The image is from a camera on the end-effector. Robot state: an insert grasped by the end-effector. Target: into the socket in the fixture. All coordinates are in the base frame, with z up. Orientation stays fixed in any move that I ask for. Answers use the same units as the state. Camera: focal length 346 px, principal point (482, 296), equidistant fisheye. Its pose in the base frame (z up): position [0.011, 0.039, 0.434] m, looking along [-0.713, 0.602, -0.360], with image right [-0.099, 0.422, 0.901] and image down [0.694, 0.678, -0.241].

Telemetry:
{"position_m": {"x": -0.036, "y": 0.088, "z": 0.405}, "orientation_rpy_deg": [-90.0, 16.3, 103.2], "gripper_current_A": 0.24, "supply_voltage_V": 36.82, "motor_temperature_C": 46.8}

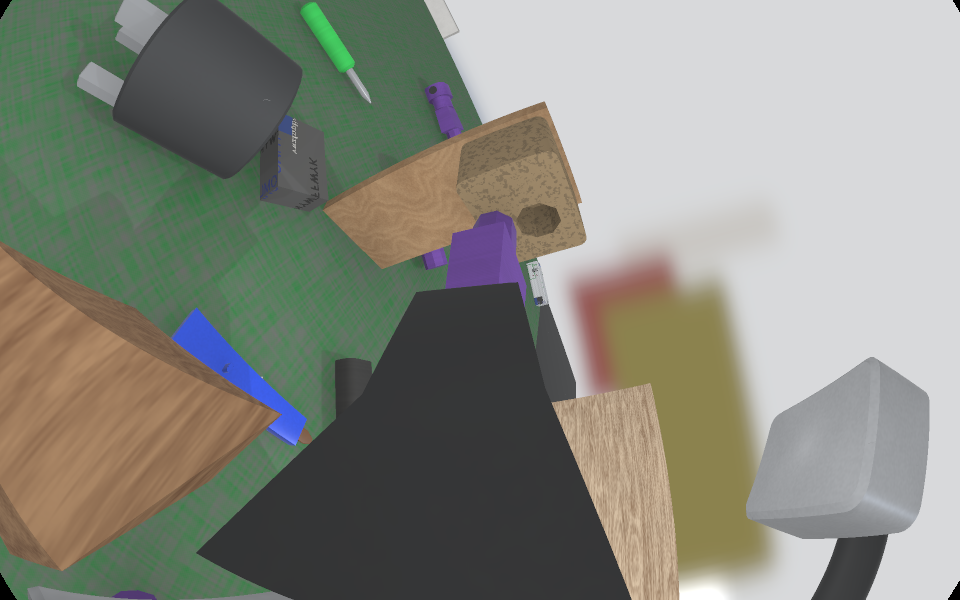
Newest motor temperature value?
46.8 C
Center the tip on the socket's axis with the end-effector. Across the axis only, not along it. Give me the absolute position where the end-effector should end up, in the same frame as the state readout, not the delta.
{"x": -0.037, "y": 0.095, "z": 0.417}
